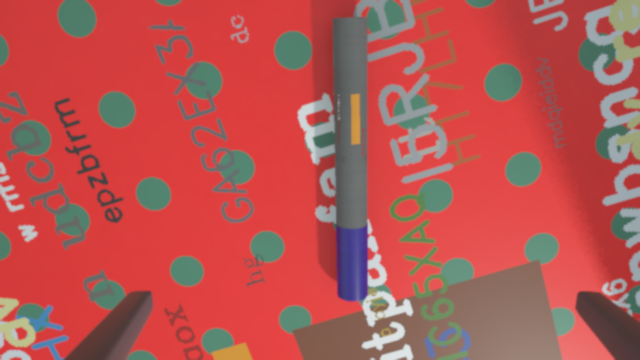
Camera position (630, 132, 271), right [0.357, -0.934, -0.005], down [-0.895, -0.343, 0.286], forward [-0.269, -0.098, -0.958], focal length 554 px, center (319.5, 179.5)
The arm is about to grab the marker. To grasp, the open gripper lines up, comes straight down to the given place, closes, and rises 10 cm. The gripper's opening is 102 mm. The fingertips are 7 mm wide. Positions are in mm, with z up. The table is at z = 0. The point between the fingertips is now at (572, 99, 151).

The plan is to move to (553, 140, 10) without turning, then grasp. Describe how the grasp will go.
A finger hits the marker on the way in.

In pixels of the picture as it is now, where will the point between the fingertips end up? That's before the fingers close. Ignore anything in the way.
(251, 161)

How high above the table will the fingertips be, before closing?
10 mm

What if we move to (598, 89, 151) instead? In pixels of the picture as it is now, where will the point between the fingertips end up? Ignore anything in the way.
(449, 219)

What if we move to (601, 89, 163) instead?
(466, 226)

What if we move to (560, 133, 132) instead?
(228, 263)

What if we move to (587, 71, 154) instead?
(502, 289)
